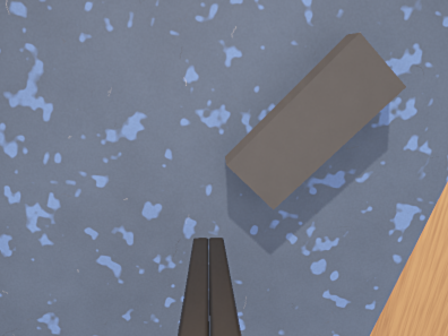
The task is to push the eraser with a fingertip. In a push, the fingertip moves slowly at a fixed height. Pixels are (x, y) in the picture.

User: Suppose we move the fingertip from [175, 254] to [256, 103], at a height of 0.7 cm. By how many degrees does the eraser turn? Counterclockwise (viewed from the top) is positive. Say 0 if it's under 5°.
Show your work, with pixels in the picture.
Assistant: In the picture, it goes mostly up.
The center of mass is at [309, 124].
The push's line passes left of the center of mass.
Pushing up, left of the center of mass, turns it clockwise.
Answer: -35
